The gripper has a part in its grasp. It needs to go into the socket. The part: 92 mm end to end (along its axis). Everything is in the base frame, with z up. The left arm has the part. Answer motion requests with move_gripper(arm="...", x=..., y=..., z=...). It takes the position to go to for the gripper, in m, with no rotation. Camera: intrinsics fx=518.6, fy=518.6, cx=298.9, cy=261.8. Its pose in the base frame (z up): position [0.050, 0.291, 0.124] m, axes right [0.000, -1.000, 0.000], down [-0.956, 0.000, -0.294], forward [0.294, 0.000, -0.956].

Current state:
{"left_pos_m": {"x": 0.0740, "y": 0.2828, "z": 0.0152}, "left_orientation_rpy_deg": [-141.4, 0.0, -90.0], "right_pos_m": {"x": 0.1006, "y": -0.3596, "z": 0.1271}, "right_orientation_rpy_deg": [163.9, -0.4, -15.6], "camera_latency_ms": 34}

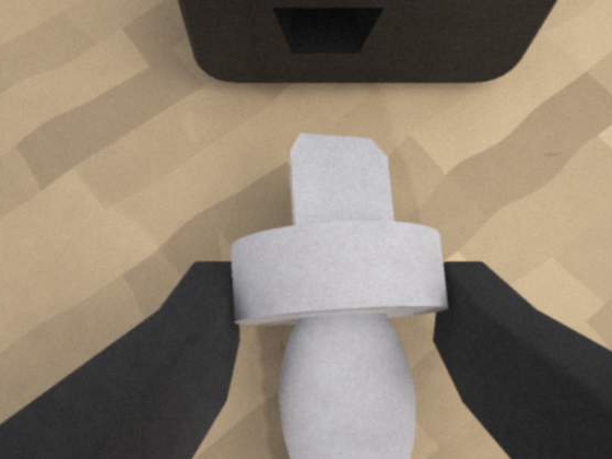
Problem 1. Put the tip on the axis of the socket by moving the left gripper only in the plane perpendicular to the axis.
move_gripper(arm="left", x=0.0740, y=0.2827, z=0.0155)
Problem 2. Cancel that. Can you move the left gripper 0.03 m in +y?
move_gripper(arm="left", x=0.0740, y=0.3128, z=0.0152)
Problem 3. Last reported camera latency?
34 ms
